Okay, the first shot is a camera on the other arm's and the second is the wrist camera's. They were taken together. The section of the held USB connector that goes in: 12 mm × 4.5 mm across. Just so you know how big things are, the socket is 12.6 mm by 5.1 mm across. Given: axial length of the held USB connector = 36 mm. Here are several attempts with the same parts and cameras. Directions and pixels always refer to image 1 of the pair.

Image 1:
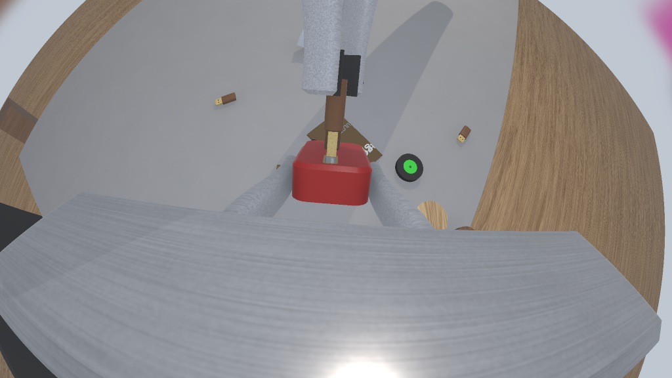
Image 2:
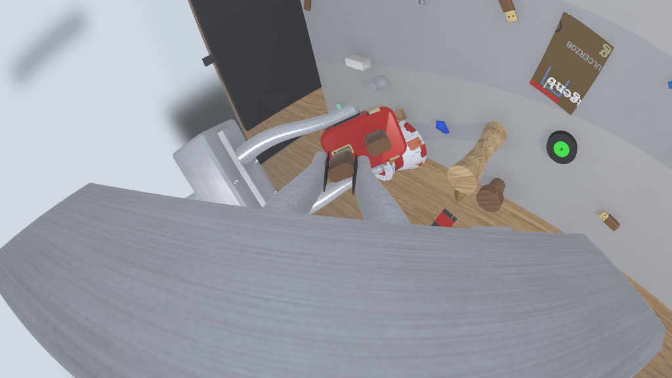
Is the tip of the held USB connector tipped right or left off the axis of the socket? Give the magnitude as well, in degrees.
0 degrees
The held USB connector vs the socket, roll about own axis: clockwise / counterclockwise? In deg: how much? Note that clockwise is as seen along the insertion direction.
0 degrees
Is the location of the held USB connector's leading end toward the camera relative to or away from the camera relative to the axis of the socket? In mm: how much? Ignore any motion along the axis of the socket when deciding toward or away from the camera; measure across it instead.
0 mm
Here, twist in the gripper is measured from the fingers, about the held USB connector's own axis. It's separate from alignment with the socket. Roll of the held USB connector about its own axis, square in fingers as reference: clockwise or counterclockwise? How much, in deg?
Counterclockwise, 31 degrees
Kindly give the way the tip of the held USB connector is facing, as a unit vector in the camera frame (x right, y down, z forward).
[-0.08, 0.92, 0.38]
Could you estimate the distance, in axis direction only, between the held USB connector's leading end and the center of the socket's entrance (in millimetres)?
3 mm

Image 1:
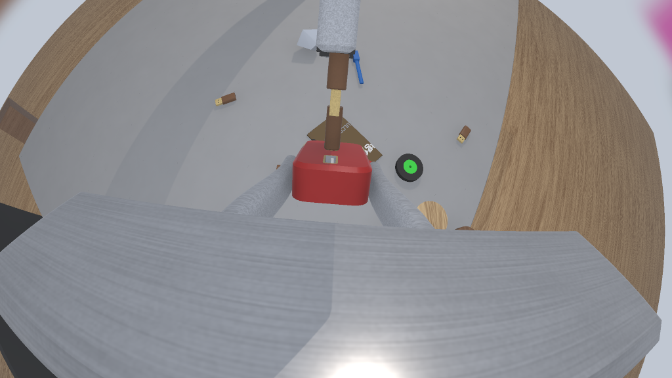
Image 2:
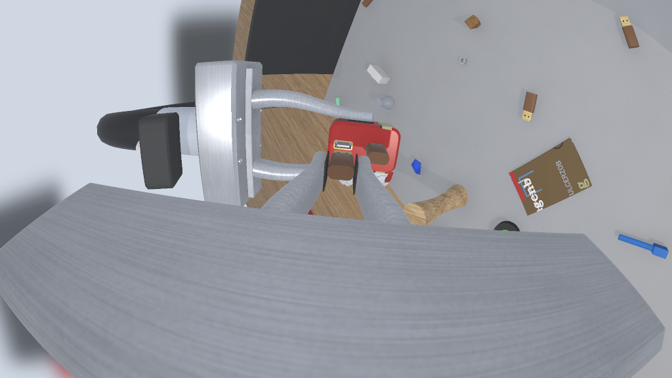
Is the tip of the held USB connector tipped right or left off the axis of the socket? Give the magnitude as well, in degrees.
0 degrees
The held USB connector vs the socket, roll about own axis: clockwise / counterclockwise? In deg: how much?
0 degrees
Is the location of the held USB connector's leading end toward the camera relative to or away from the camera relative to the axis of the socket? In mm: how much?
0 mm
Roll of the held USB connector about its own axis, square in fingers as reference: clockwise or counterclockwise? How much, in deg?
0 degrees
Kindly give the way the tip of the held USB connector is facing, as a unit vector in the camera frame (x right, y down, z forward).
[-0.08, 0.92, 0.38]
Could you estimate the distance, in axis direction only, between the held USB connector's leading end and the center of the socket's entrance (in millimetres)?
22 mm

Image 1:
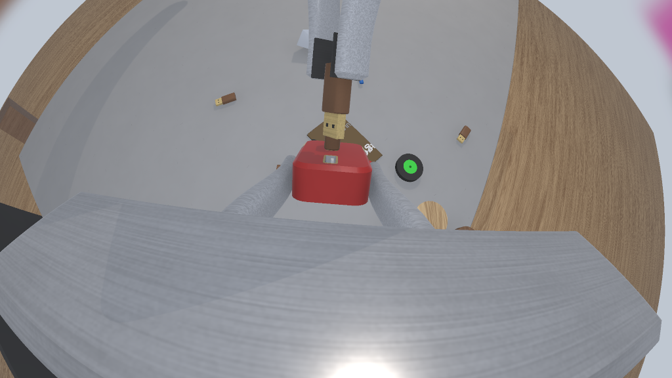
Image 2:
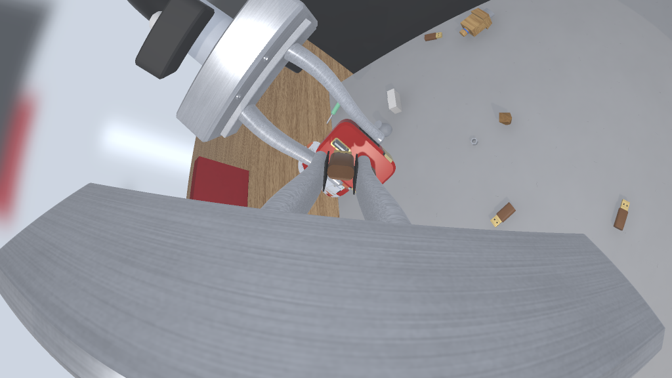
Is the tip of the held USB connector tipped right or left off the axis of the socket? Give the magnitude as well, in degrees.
0 degrees
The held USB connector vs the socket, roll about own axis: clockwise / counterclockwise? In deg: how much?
Counterclockwise, 36 degrees
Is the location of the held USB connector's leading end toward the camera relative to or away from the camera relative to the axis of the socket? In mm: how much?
Away, 3 mm
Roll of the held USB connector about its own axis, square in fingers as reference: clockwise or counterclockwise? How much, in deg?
0 degrees
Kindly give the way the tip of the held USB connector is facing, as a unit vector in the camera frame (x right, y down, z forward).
[-0.08, 0.93, 0.35]
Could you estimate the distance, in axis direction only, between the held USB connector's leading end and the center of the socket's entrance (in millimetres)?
10 mm

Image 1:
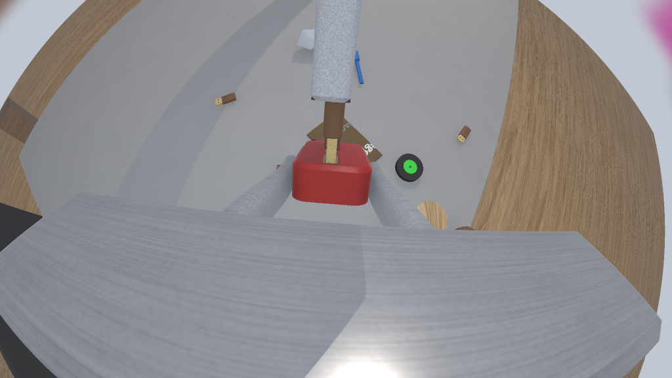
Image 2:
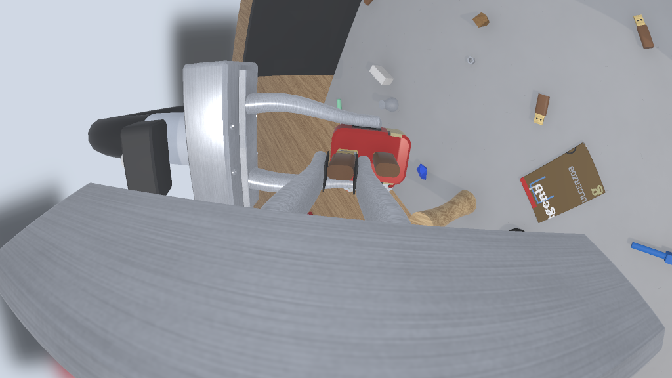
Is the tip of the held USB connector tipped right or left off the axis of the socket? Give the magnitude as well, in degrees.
0 degrees
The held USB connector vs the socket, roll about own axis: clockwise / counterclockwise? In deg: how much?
Counterclockwise, 4 degrees
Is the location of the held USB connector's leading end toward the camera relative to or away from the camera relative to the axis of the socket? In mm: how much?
Toward, 1 mm
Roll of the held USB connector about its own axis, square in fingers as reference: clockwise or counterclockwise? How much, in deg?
Counterclockwise, 4 degrees
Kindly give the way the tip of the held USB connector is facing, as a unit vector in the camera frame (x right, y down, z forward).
[-0.08, 0.90, 0.44]
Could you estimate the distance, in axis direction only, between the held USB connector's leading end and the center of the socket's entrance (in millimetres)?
1 mm
